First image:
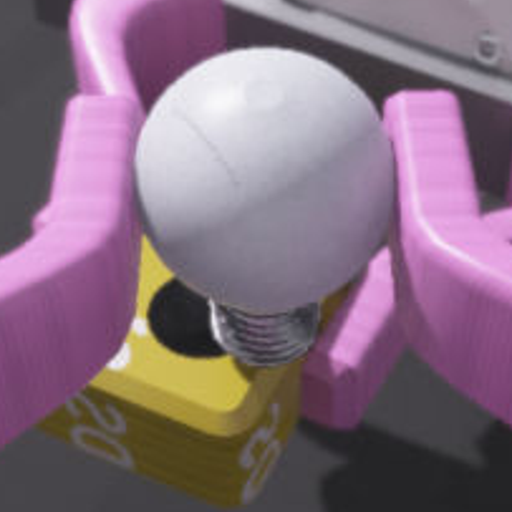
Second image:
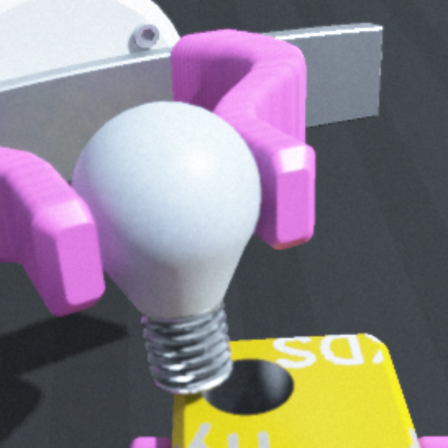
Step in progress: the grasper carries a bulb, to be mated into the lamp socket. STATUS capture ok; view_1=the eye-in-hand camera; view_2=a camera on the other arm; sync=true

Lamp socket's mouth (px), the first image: [205, 312]
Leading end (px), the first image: [266, 323]
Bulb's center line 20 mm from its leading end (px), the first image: [264, 220]
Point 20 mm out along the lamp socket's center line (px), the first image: [196, 190]
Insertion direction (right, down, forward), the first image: [0.01, 0.77, 0.63]
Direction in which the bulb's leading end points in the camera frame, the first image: [0.00, 0.68, 0.74]
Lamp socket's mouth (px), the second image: [248, 385]
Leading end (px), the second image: [192, 374]
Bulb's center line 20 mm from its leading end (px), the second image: [172, 243]
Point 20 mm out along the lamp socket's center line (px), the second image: [242, 264]
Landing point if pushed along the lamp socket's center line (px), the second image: [194, 388]
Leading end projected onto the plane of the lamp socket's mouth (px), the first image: [266, 337]

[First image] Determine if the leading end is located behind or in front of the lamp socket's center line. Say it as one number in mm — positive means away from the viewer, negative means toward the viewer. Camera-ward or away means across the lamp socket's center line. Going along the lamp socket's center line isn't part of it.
-3.9

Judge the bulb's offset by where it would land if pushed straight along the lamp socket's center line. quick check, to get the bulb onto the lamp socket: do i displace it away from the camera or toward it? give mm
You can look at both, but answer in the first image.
away from the camera, 3.9 mm

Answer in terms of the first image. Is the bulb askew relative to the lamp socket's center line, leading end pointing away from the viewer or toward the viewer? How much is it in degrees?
8° away

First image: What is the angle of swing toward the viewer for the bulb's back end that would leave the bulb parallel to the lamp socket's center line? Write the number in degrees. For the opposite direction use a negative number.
-8
